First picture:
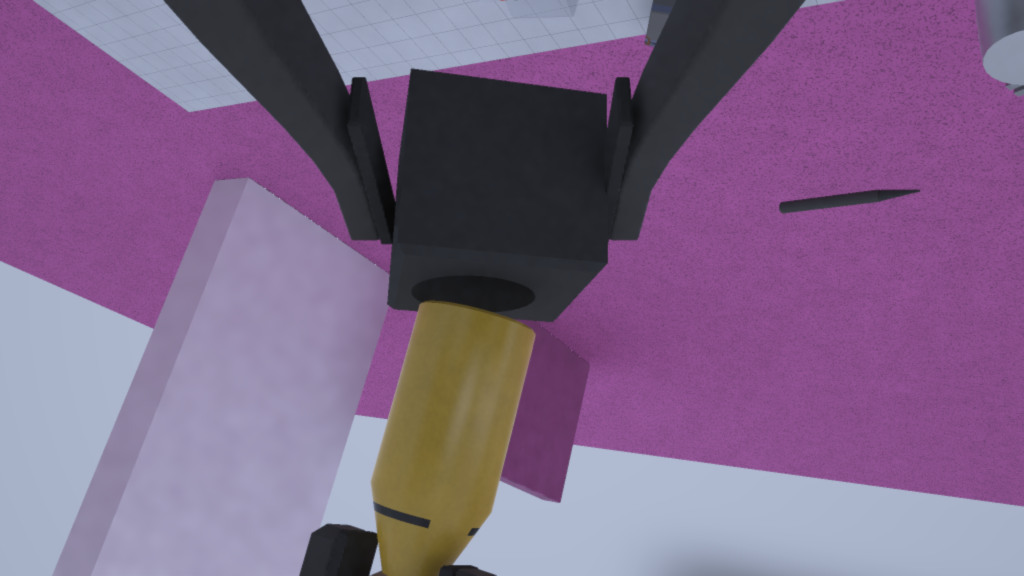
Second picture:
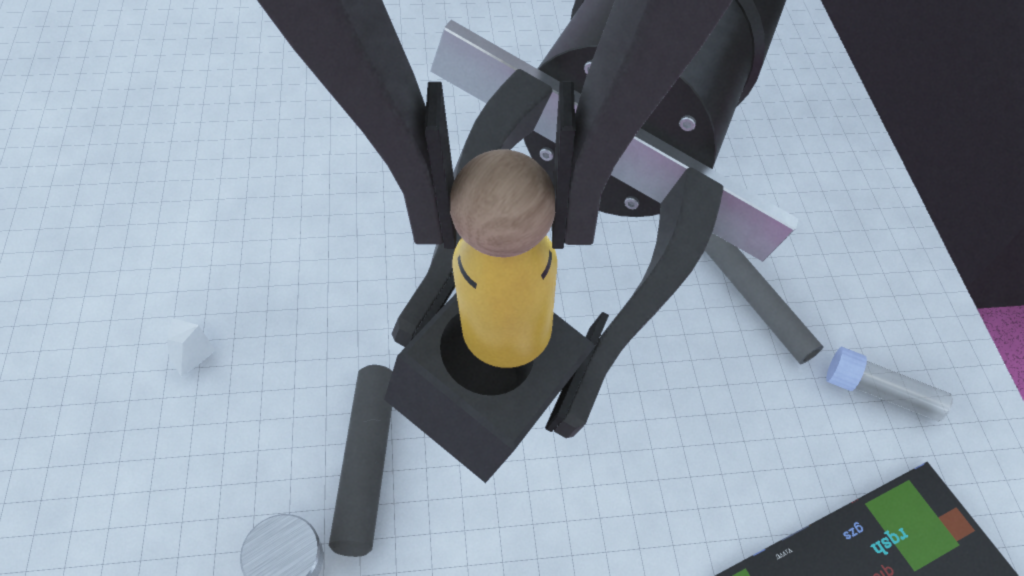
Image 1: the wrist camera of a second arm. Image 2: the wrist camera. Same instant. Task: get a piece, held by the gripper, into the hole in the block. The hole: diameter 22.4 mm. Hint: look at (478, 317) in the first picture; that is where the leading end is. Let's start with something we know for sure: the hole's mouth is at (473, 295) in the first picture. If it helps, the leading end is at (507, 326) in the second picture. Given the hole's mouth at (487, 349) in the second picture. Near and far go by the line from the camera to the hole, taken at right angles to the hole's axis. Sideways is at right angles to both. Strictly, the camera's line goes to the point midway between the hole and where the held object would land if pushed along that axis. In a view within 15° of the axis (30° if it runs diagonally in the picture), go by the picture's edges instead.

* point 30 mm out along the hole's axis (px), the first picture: (465, 465)
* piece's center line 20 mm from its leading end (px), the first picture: (448, 432)
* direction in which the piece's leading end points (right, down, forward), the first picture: [0.24, -0.95, 0.20]
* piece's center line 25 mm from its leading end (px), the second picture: (505, 275)
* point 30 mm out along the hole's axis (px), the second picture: (518, 293)
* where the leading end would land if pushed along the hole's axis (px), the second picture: (501, 335)
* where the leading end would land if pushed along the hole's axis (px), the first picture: (479, 287)
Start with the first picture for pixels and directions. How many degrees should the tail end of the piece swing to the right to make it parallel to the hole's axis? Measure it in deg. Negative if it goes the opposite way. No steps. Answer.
12
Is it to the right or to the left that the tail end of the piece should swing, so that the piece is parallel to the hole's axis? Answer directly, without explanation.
right
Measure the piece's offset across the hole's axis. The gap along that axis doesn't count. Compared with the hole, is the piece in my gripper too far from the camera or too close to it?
It's too close to the camera.
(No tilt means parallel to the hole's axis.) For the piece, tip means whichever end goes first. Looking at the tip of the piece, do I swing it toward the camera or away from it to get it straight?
Away
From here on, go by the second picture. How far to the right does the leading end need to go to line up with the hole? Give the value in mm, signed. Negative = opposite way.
-1
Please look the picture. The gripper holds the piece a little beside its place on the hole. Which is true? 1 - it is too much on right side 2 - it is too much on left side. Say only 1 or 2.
1
